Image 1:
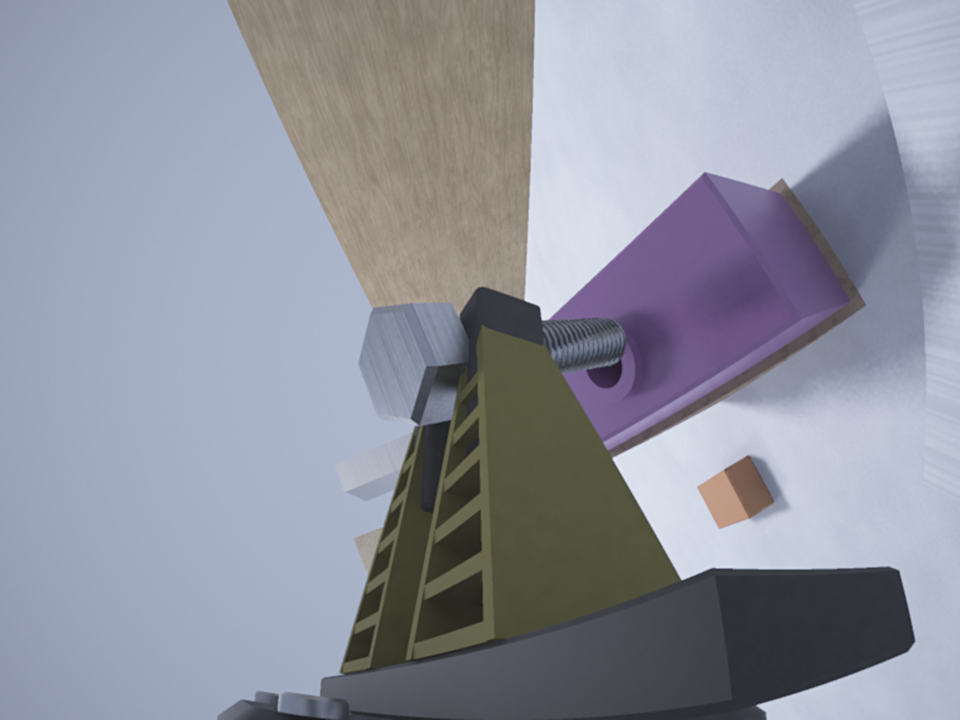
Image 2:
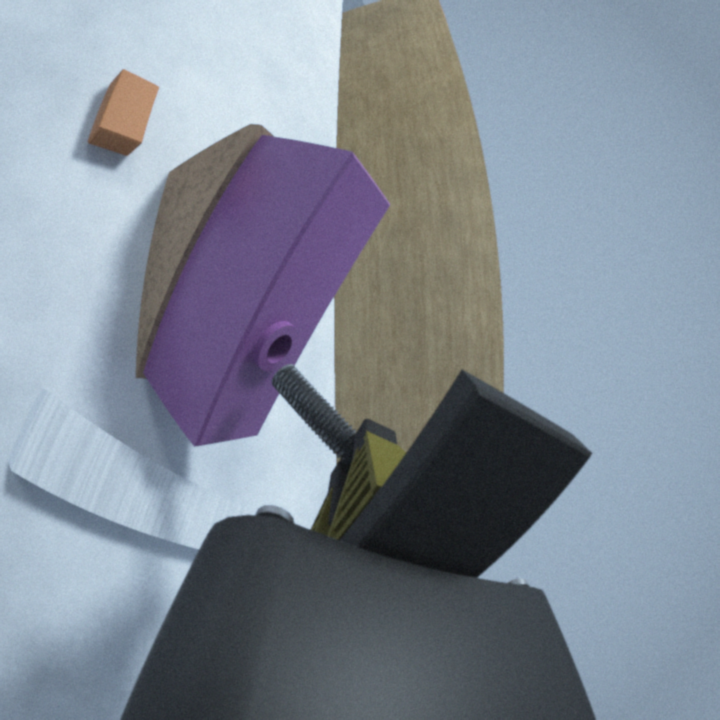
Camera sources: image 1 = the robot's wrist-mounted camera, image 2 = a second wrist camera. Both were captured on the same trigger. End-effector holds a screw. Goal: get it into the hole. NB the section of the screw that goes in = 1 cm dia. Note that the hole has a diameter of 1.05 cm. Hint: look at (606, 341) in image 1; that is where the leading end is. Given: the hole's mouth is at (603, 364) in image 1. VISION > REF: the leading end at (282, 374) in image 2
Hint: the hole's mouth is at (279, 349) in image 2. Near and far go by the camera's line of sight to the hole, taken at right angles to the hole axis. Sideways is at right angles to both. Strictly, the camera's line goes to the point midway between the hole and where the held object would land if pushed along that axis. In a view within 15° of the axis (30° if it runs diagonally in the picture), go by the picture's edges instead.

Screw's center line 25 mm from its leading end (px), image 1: (527, 350)
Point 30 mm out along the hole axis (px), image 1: (497, 393)
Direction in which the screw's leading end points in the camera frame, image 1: [0.72, -0.08, 0.69]
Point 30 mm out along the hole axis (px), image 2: (350, 405)
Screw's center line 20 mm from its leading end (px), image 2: (323, 419)
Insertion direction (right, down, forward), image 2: [-0.76, -0.54, 0.37]
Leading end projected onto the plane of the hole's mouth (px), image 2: (274, 367)
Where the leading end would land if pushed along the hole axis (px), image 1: (618, 338)

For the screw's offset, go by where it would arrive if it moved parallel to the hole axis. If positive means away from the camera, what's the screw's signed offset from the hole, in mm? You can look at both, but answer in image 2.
+4.8 mm

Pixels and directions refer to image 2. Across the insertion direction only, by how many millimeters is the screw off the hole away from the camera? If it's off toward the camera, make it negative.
+4.8 mm

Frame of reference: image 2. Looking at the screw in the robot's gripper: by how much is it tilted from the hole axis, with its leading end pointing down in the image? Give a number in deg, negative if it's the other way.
-7

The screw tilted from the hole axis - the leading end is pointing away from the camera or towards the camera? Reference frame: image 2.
Towards

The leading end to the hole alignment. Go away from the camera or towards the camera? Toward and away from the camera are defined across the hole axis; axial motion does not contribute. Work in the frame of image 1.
Away
